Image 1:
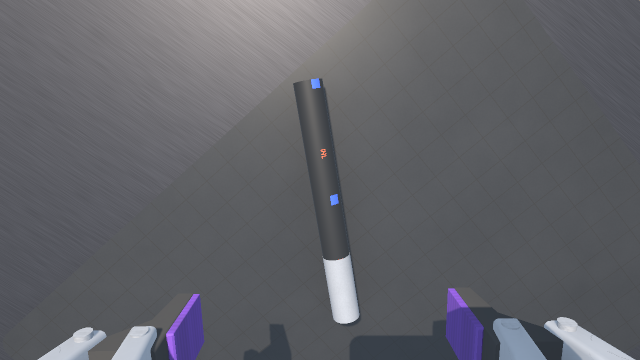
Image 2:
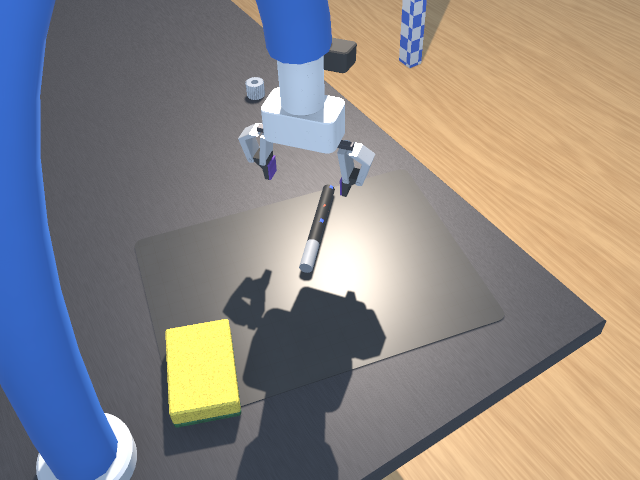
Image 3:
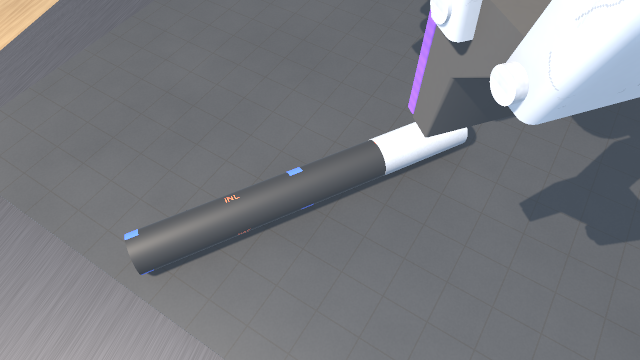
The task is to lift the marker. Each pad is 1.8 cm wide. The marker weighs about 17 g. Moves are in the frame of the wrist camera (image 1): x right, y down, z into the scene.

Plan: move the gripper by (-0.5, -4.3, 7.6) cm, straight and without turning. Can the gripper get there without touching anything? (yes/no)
yes
